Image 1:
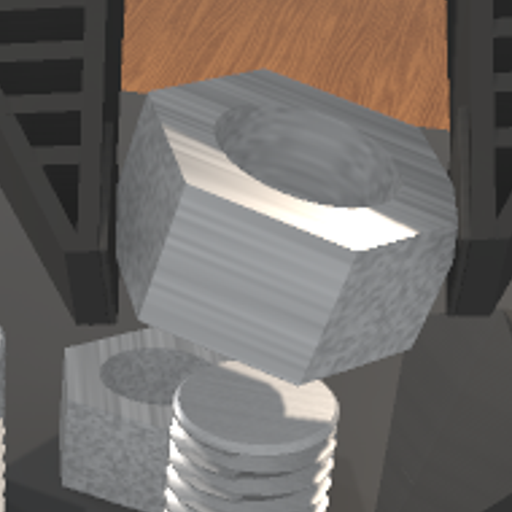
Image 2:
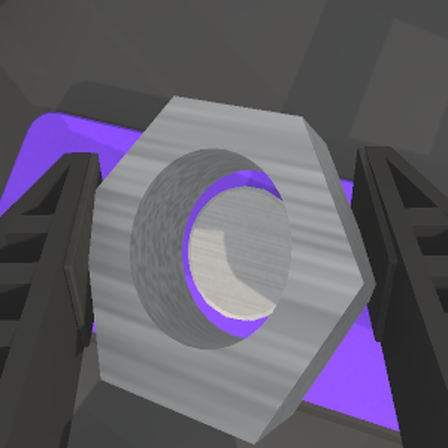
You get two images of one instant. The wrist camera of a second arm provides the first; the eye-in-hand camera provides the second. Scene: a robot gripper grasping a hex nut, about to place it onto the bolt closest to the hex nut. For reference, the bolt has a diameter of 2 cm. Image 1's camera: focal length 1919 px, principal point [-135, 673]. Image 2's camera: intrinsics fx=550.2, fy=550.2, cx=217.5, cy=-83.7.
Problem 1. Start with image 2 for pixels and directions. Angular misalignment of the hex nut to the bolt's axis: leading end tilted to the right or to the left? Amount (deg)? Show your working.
Leading end at [248, 248]
10 mm back along its center line: [226, 243]
If it were straight, that would be at [243, 245]
The difference has a component of 17.9 px to the left
At about 7.66 px/mm, that's 17.9 / 7.66 = 2.3 mm
Its back end leans asin(2.3 / 10) = 13° that way, so its leading end points to the right
Final answer: Right, 13°
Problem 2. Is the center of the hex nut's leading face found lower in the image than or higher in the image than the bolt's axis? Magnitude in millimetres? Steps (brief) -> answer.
Leading end at [248, 248], bolt at [244, 249]
Gap along the axis ≈ 14.7 mm
Pushed straight on, it lands at [253, 251]
Its miss has a component of 2.0 px toward the bottom of the picture
Scale that way ≈ 6.99 px/mm
Offset = 2.0 / 6.99 = 0.3 mm
Final answer: Lower, 0.3 mm
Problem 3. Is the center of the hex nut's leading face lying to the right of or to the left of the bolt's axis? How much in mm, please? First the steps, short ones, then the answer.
Leading end at [248, 248], bolt at [244, 249]
Gap along the axis ≈ 14.7 mm
Pushed straight on, it lands at [253, 251]
Its miss has a component of 9.7 px to the right
Scale that way ≈ 5.97 px/mm
Offset = 9.7 / 5.97 = 1.6 mm
Final answer: Right, 1.6 mm
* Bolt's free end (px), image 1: [256, 401]
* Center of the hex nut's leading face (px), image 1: [254, 288]
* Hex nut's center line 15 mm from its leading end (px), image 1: [301, 170]
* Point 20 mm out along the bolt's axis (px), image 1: [274, 247]
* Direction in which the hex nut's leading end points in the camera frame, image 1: [-0.19, 0.70, 0.69]
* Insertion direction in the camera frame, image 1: [0.03, 0.75, 0.66]
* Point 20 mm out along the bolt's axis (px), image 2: [234, 244]
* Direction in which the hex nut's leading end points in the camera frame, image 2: [0.34, 0.53, 0.78]
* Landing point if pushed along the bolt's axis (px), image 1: [242, 398]
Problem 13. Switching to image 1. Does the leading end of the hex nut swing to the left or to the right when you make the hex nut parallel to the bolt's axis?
Right
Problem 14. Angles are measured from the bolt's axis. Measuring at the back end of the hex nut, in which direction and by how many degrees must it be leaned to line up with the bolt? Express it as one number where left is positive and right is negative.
+14°
